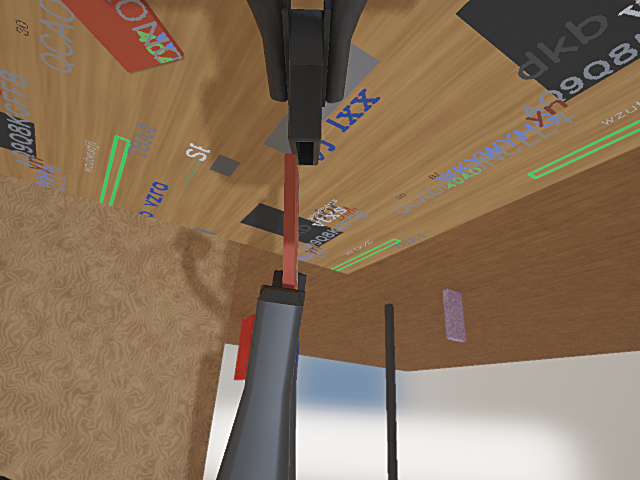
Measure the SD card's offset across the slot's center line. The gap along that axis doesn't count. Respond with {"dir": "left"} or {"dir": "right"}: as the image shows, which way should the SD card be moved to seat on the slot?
{"dir": "right"}
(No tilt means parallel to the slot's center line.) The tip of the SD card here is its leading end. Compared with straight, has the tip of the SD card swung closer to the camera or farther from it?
farther
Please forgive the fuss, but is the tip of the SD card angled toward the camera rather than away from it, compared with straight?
No
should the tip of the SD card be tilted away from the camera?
no
